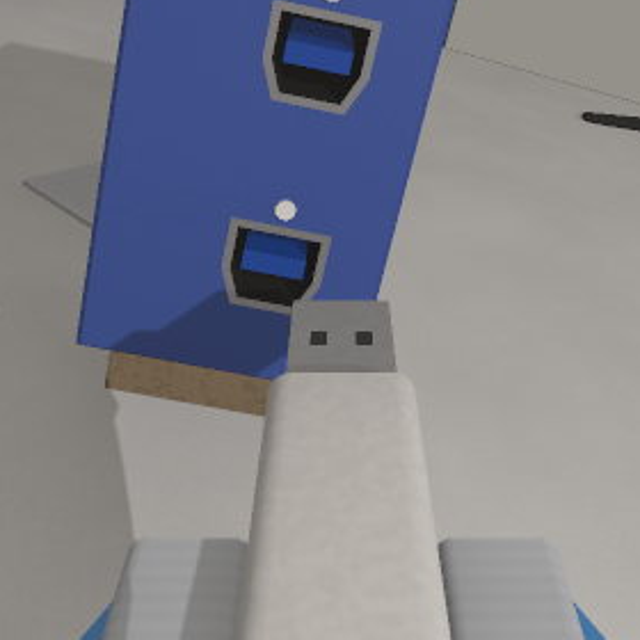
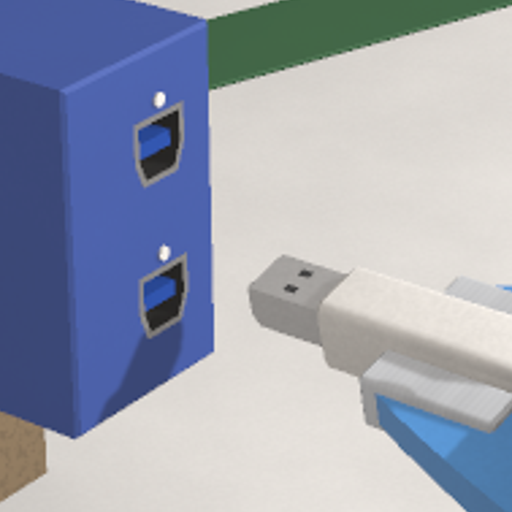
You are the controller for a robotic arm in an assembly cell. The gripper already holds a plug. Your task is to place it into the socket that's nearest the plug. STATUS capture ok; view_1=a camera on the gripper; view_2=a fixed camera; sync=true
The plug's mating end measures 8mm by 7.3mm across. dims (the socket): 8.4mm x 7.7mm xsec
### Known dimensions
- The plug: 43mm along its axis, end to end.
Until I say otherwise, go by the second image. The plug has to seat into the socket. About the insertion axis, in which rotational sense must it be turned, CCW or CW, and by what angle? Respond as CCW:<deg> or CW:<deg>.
CW:12

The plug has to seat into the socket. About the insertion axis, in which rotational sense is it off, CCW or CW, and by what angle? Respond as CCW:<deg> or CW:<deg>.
CCW:12

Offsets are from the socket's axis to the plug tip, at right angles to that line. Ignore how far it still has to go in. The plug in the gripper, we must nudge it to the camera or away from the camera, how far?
To the camera, 5 mm.
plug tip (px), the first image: (341, 336)
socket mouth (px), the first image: (272, 268)
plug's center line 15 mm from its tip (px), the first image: (341, 465)
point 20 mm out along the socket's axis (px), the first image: (251, 397)
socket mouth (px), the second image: (164, 297)
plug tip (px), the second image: (267, 292)
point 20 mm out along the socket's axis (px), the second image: (284, 338)
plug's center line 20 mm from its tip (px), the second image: (391, 332)
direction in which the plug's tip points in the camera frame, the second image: [-0.80, -0.22, 0.55]
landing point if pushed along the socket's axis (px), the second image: (194, 268)
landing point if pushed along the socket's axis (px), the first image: (340, 266)

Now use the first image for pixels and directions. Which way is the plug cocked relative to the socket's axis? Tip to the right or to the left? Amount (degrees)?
0 degrees
